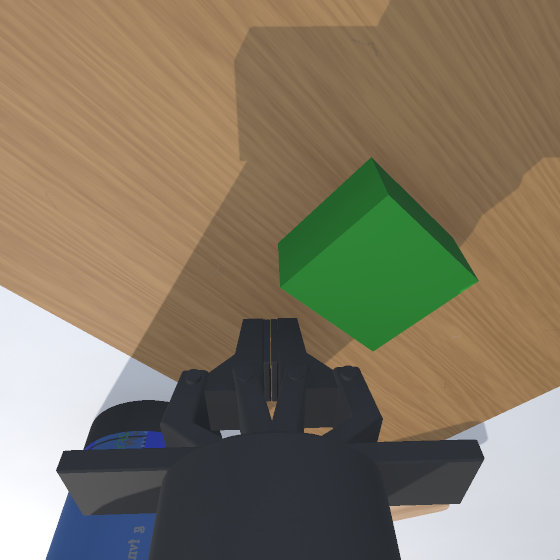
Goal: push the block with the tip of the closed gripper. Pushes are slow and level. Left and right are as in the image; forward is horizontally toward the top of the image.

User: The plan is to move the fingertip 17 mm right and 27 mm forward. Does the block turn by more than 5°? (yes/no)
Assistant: yes

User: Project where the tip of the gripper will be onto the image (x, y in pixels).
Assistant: (322, 277)
